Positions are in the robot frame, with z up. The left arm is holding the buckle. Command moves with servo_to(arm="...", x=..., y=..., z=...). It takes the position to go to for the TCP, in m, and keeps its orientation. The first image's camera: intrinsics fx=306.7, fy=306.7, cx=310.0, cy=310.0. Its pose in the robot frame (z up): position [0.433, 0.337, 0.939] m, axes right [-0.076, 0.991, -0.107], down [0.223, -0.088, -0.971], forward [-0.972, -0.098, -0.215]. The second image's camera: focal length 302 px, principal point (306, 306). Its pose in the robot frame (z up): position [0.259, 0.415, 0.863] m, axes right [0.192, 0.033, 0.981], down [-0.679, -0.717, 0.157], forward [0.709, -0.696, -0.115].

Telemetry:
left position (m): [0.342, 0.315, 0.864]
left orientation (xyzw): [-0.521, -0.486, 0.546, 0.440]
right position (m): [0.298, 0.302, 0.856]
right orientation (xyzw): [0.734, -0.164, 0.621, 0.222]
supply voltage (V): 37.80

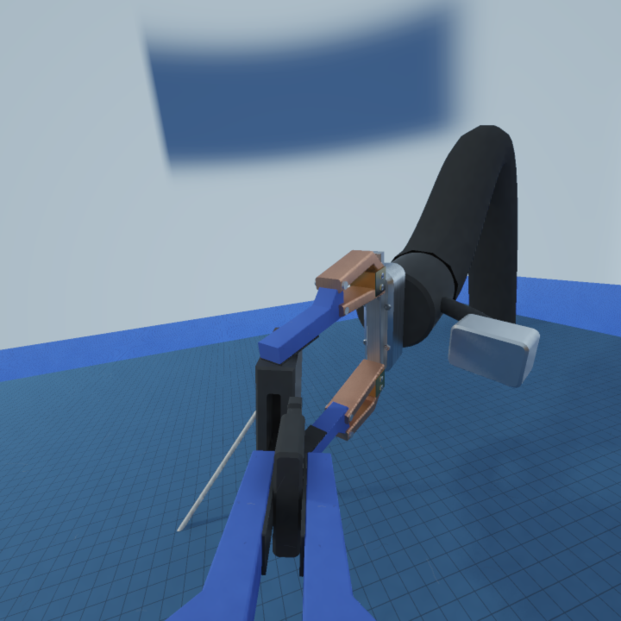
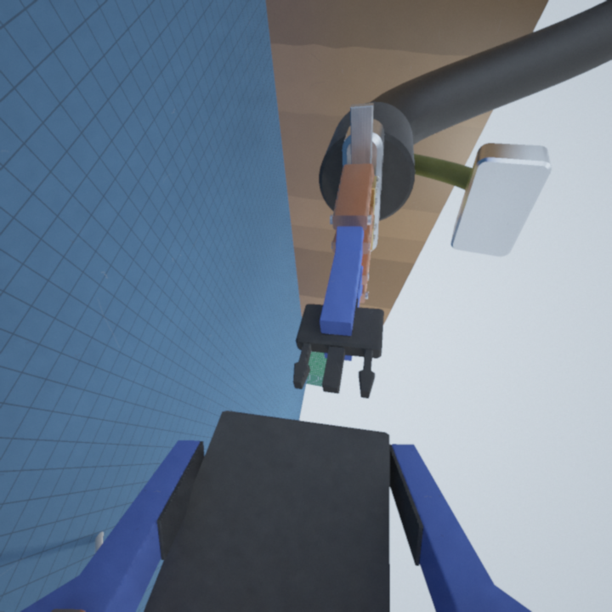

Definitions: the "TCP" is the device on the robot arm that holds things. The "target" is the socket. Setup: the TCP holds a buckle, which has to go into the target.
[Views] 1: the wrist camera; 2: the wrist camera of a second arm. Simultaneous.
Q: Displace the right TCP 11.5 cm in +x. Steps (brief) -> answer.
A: Now at [0.298, 0.302, 0.856]
Move by [0.115, 0.000, 0.000]
x: 0.298 + 0.115 = 0.413
y: 0.302 + 0.000 = 0.302
z: 0.856 + 0.000 = 0.856
Answer: servo_to(arm="right", x=0.413, y=0.302, z=0.856)

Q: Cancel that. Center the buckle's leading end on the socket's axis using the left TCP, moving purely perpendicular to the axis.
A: servo_to(arm="left", x=0.342, y=0.303, z=0.858)
